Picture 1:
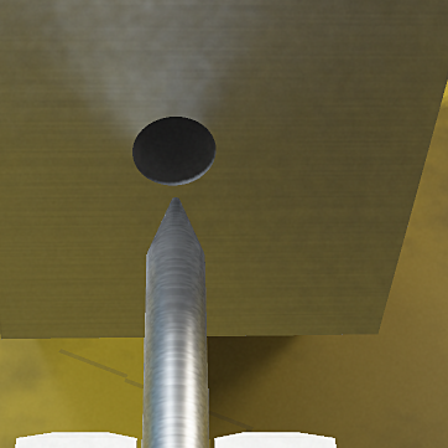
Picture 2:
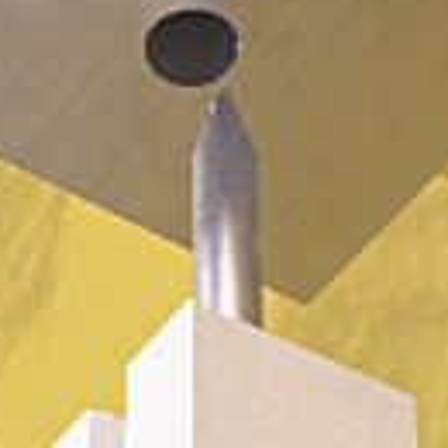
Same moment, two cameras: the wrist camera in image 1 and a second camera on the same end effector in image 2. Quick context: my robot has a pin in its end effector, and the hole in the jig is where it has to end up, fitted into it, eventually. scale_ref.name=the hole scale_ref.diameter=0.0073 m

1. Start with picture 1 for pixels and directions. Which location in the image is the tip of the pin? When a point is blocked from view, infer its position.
(175, 200)

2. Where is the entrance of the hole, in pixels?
(174, 152)

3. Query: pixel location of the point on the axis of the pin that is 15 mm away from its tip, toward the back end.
(175, 326)

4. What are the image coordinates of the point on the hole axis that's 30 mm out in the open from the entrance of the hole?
(194, 424)

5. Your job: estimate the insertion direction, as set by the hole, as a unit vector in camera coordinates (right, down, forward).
[-0.05, -0.80, 0.60]

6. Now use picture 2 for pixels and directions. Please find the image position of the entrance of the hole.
(192, 48)

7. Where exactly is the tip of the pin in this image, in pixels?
(224, 91)

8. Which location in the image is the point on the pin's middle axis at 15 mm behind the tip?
(226, 236)

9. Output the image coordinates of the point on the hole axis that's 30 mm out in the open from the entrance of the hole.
(207, 339)

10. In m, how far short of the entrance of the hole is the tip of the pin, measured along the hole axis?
0.003 m

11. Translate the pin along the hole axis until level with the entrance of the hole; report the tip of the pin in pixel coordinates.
(222, 64)

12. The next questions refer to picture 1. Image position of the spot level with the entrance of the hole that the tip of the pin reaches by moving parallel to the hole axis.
(174, 177)

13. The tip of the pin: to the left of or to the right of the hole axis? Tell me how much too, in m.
0.000 m

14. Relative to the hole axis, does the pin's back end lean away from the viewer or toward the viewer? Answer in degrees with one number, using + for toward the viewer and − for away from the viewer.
0.5

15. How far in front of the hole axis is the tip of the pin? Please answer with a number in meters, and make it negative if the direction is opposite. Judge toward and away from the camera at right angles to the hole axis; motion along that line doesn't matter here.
-0.003
